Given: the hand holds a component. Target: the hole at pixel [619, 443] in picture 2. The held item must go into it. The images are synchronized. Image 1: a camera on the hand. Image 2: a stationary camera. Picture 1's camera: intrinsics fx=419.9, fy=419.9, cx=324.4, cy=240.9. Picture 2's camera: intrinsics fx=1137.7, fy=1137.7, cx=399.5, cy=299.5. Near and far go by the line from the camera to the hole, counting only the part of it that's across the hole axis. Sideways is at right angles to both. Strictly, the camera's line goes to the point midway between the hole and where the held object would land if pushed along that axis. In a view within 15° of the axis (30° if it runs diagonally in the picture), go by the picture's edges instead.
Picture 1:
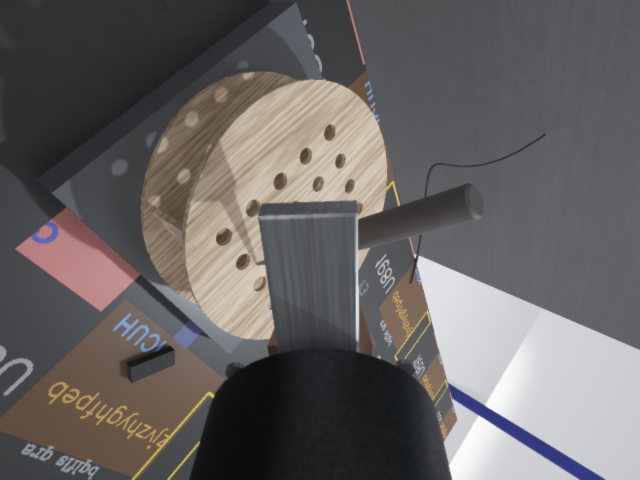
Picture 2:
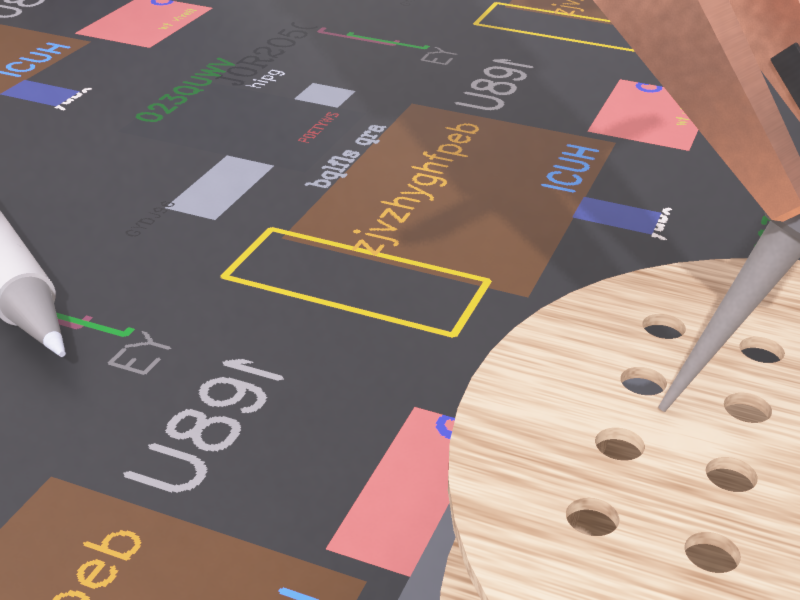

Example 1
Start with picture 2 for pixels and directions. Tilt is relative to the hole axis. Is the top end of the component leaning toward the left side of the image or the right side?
Right side
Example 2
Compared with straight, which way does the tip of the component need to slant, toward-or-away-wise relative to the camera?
Away from the camera
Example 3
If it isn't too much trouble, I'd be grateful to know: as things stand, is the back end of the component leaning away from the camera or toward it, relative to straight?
Away
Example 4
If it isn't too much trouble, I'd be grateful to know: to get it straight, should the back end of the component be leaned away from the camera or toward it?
Toward
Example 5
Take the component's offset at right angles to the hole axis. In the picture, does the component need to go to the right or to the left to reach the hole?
It needs to go to the left.
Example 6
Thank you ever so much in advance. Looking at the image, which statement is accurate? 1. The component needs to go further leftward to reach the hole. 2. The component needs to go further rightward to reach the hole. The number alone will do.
1
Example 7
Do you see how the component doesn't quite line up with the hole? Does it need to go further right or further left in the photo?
It needs to go further left.
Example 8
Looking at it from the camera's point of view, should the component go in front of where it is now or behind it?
front
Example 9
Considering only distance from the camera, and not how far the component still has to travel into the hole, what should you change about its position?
Move it closer to the camera
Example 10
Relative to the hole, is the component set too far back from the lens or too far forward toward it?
Too far back from the lens, 10.9 mm.
